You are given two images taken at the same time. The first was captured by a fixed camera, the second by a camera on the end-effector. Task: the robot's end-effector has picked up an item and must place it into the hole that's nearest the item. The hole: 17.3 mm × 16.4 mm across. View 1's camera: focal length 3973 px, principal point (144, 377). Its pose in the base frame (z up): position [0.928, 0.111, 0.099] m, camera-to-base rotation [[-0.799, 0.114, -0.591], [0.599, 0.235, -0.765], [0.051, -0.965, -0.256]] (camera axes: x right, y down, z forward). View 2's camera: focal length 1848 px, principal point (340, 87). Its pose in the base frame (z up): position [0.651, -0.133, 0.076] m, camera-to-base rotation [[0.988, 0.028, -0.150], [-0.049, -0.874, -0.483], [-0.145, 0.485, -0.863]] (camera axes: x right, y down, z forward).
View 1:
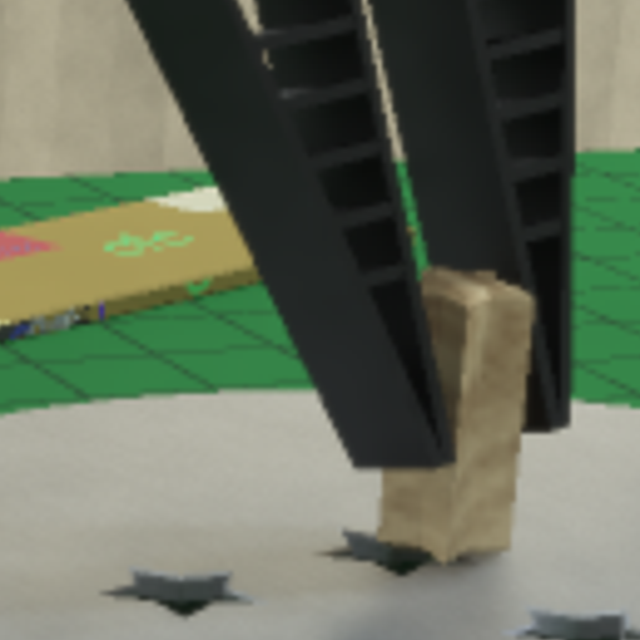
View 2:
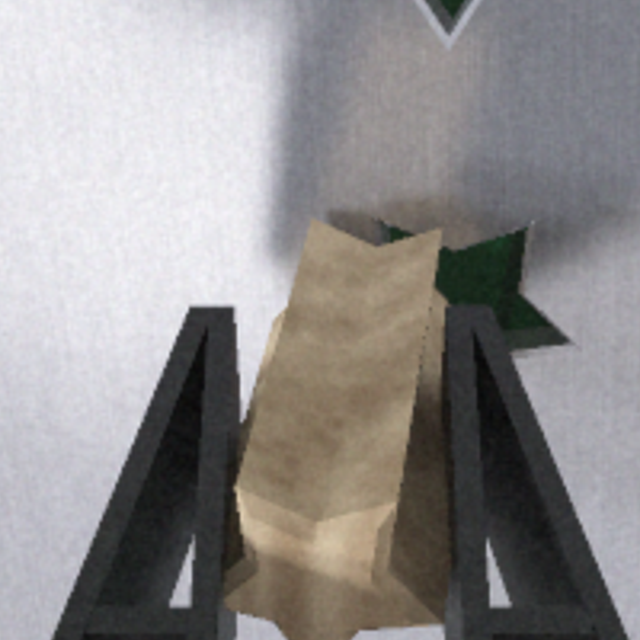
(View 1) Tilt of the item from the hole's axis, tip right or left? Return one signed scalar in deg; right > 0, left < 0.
-1
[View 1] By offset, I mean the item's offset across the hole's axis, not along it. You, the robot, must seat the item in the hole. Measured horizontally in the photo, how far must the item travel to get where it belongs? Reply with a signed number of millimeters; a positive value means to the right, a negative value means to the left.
-5 mm
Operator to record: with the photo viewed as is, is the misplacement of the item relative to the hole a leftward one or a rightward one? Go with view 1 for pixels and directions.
Rightward
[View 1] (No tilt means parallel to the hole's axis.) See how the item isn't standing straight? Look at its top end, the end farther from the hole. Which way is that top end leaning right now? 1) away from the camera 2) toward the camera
2
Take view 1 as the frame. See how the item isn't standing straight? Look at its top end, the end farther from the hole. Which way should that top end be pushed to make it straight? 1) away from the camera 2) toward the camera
1
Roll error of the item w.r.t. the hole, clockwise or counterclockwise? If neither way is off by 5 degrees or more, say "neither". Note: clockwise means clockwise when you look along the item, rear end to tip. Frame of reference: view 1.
neither
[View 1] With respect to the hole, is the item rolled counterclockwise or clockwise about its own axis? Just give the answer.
Clockwise
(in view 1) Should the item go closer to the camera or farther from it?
Closer
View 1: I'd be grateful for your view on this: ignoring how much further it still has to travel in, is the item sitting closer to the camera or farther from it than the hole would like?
farther
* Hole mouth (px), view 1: (394, 551)
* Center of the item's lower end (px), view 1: (442, 545)
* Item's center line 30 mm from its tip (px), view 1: (464, 296)
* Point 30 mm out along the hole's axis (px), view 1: (412, 298)
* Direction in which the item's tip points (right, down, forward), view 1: [-0.06, 0.95, 0.29]
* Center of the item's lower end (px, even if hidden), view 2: (377, 291)
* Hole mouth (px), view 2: (454, 311)
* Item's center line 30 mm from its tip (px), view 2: (318, 569)
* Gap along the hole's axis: 0 mm
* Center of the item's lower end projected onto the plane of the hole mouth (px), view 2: (377, 288)
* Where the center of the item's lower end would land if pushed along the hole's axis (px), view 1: (441, 548)
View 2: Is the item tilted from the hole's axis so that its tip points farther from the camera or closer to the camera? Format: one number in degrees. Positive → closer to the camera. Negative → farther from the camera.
-2
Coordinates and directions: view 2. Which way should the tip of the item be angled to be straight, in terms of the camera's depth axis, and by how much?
Toward the camera, 2°
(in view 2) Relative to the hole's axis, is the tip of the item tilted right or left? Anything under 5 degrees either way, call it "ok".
ok
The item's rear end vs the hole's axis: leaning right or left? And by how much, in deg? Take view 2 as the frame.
0 degrees
